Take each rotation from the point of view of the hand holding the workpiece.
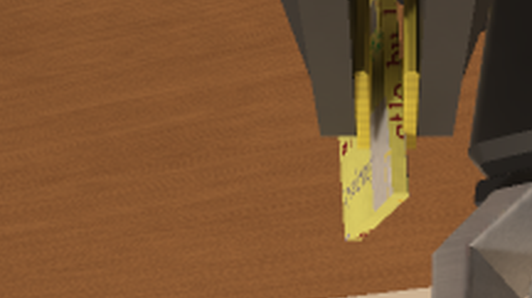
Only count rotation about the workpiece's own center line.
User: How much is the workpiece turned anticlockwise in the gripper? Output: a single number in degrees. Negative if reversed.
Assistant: +4

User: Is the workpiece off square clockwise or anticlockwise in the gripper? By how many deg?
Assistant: 4° anticlockwise
